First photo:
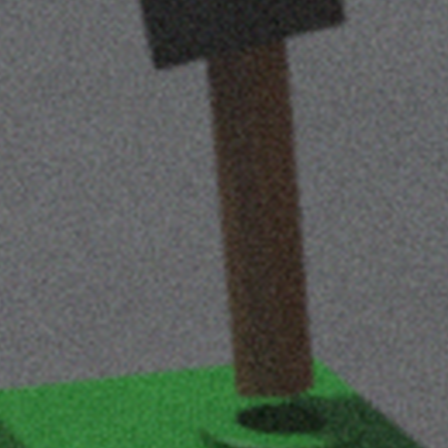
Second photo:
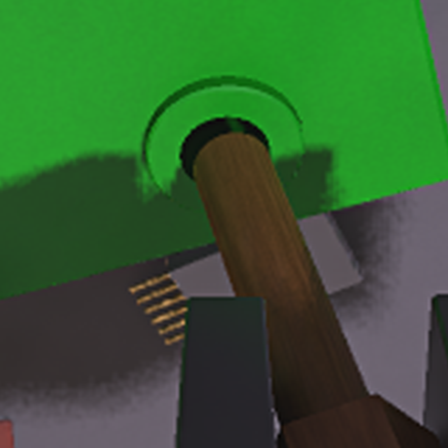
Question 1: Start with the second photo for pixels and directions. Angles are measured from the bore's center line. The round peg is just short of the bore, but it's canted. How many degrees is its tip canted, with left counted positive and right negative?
+7°
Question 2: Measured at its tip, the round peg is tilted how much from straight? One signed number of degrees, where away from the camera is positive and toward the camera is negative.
+5°
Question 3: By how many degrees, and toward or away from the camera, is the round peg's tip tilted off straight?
5 degrees, away from the camera.
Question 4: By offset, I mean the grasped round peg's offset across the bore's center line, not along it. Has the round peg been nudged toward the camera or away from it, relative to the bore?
Toward it
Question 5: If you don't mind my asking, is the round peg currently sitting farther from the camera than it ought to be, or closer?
closer
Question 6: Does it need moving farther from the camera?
Yes.
